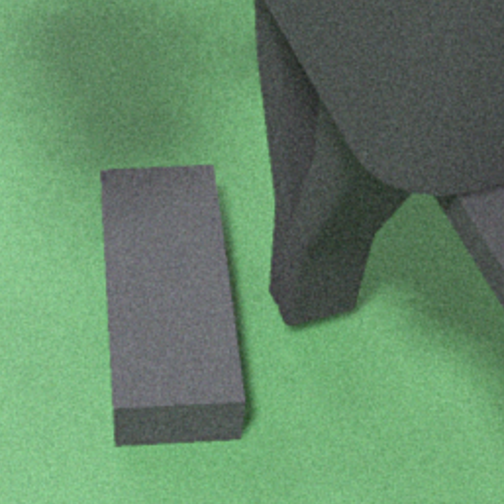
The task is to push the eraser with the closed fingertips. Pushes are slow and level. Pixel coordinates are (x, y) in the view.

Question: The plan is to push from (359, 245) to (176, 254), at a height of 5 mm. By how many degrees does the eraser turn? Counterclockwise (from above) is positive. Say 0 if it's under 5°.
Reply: 26
